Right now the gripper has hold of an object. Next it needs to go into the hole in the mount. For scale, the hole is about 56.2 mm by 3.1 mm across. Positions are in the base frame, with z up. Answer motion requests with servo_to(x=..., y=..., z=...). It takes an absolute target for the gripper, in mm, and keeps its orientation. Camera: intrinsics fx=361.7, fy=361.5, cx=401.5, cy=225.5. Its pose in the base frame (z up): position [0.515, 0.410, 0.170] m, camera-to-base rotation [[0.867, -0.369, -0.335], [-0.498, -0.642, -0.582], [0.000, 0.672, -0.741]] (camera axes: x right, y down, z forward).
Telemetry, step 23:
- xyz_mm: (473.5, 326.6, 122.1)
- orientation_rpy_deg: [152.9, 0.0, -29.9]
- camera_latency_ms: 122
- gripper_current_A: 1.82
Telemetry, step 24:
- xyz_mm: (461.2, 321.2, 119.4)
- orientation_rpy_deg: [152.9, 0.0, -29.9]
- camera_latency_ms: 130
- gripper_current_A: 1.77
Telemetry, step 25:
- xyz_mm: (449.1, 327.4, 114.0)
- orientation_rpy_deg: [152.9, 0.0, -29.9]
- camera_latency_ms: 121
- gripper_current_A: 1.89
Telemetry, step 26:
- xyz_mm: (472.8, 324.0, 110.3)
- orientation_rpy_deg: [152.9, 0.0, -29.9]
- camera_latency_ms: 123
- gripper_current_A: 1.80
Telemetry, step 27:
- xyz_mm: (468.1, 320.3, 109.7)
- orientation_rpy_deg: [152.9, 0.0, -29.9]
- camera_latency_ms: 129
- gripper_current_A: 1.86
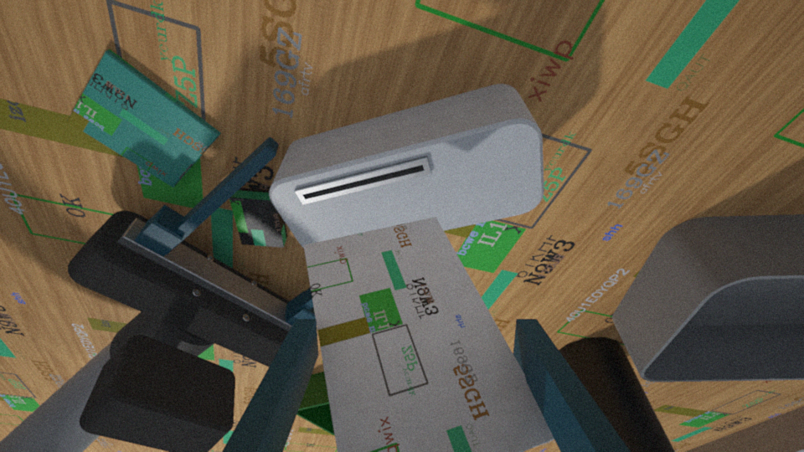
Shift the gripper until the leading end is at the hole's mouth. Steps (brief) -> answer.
Now at (468.1, 320.3, 109.7)
Move by (-2.4, 7.7, -25.0)
x: 468.1 - 2.4 = 465.7
y: 320.3 + 7.7 = 328.0
z: 109.7 - 25.0 = 84.7
=> servo_to(x=465.7, y=328.0, z=84.7)
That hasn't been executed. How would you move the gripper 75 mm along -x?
servo_to(x=393.1, y=320.3, z=109.7)
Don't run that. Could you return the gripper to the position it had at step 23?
servo_to(x=473.5, y=326.6, z=122.1)
